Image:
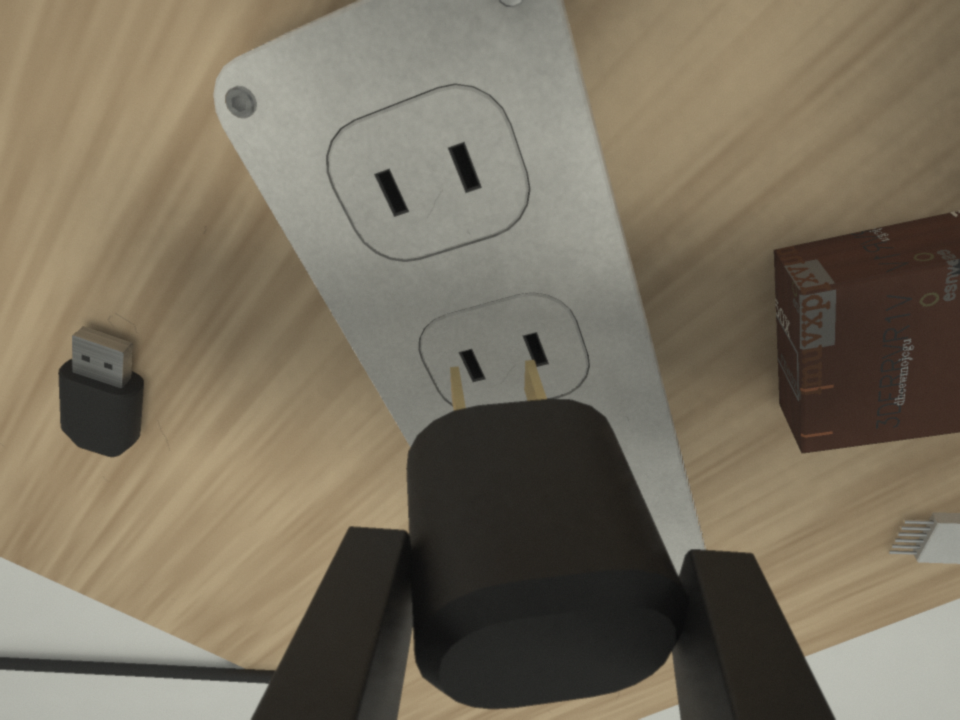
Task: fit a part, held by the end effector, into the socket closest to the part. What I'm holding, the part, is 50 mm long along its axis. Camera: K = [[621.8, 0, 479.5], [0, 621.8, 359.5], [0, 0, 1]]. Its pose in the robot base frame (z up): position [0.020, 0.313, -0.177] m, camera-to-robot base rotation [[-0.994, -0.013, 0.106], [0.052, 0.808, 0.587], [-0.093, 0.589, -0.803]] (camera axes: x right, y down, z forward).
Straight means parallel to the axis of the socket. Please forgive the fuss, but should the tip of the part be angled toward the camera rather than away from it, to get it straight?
Yes

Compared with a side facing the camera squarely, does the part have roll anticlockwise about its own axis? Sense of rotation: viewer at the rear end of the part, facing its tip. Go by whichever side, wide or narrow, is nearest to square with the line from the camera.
No

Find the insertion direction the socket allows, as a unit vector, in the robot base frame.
[0.00, 0.00, -1.00]

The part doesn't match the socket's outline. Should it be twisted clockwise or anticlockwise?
anticlockwise

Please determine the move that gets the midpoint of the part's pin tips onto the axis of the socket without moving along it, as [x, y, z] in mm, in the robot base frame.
[-1.2, 3.8, 0.0]

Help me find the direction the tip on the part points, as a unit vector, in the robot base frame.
[0.22, 0.00, -0.98]

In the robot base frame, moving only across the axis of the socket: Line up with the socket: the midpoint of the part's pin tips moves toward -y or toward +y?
+y

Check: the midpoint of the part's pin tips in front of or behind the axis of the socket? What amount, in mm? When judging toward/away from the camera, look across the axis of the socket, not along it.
3.7 mm in front

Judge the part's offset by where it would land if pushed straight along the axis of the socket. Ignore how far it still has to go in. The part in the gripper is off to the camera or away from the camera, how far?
To the camera, 3.7 mm.
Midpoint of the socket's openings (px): (503, 358)
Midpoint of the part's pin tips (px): (491, 377)
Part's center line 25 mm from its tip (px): (517, 485)
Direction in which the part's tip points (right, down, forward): [-0.13, -0.58, 0.81]
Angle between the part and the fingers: 13°
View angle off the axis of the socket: 36°
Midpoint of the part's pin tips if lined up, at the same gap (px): (499, 394)
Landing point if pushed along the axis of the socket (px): (496, 341)
